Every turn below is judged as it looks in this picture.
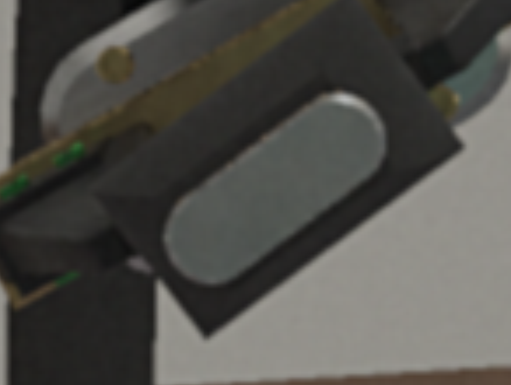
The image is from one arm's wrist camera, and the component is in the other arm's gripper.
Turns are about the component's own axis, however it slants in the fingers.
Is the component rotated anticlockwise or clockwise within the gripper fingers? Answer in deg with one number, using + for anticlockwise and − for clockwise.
7

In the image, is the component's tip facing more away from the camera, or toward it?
toward
